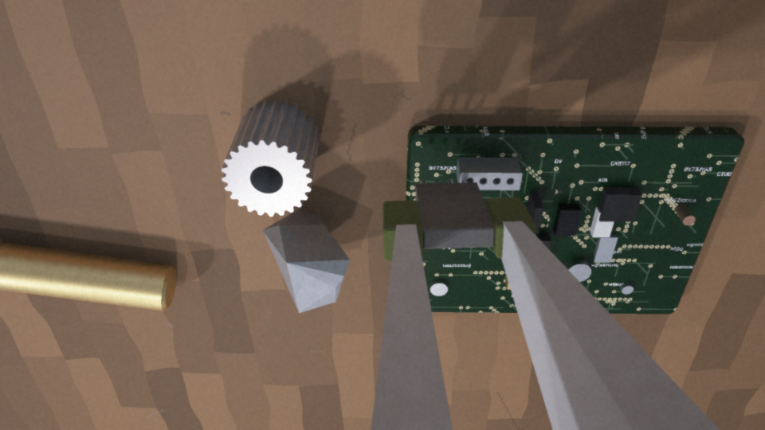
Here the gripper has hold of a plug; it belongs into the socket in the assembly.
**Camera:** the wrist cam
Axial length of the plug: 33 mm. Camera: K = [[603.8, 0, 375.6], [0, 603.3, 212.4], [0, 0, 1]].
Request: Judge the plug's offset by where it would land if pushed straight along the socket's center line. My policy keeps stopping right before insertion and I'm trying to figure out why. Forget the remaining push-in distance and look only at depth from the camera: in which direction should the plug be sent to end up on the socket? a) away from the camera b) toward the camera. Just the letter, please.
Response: a

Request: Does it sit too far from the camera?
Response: No.

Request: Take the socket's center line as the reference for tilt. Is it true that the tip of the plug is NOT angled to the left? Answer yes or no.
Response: no

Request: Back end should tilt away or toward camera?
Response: away

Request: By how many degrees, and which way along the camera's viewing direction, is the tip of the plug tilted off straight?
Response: 11° away from the camera

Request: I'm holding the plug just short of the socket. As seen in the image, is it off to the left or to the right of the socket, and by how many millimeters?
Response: To the left, 11.8 mm
